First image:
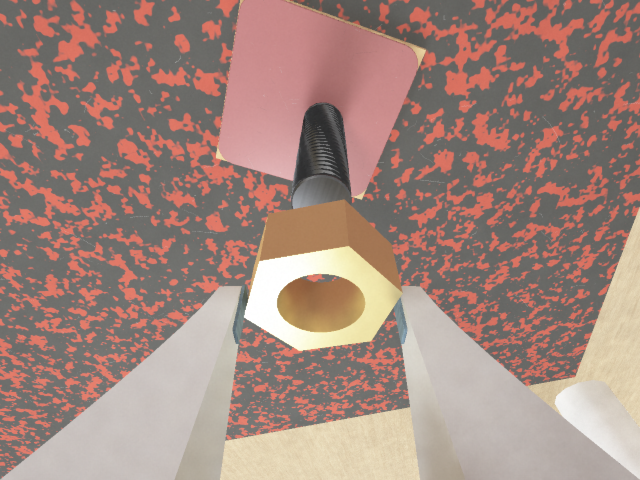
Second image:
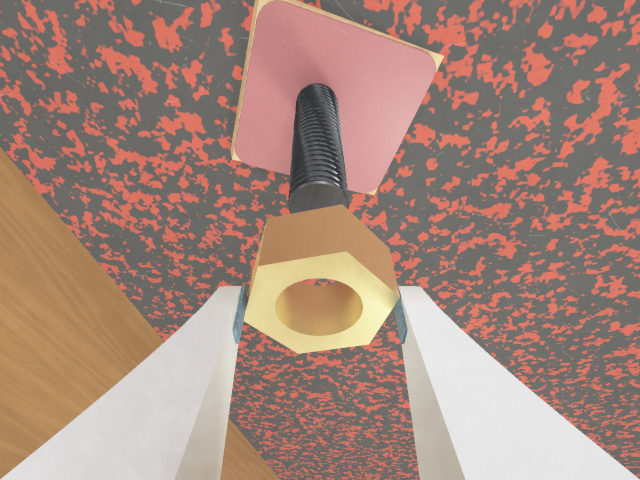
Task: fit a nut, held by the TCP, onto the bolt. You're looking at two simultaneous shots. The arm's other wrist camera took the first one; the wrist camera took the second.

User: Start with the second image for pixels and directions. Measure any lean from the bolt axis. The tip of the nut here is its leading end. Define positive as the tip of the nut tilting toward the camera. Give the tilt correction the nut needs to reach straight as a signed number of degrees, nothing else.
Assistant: 4
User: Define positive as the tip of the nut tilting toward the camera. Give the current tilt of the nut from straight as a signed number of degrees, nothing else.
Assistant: -4
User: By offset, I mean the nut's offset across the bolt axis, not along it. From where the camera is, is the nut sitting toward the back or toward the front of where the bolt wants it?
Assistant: front
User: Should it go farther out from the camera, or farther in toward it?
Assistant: Farther out from the camera, 2 mm.
